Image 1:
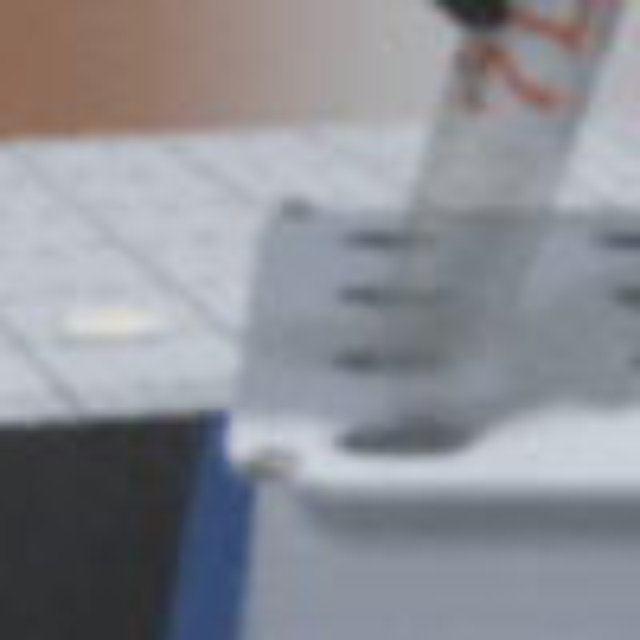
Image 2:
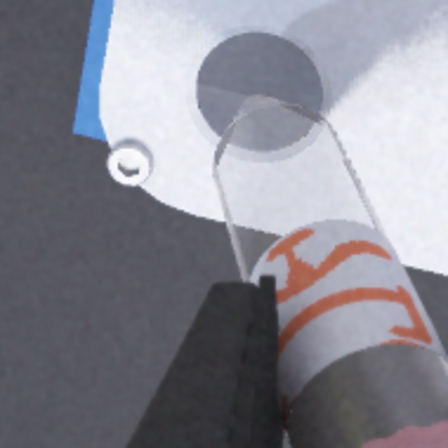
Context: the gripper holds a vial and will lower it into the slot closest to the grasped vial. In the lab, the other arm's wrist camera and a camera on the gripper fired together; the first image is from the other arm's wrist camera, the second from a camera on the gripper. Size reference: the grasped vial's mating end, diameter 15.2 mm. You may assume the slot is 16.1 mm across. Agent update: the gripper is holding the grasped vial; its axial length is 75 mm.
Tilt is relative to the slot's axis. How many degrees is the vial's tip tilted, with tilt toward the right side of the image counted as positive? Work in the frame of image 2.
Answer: -18°
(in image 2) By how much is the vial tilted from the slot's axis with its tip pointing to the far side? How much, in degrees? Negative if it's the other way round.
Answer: -2
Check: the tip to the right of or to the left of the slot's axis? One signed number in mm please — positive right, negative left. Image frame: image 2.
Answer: 0.3
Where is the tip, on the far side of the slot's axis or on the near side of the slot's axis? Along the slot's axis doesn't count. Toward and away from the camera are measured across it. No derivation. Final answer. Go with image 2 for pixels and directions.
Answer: Far side
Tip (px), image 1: (402, 423)
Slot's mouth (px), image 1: (400, 436)
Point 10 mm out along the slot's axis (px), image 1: (401, 350)
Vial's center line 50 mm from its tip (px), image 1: (548, 4)
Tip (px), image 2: (256, 107)
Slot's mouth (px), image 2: (258, 96)
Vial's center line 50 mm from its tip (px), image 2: (359, 371)
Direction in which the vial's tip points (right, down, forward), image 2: [-0.28, -0.52, 0.80]
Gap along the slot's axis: 1.8 mm
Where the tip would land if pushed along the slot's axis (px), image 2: (258, 102)
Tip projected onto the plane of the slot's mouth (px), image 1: (402, 438)
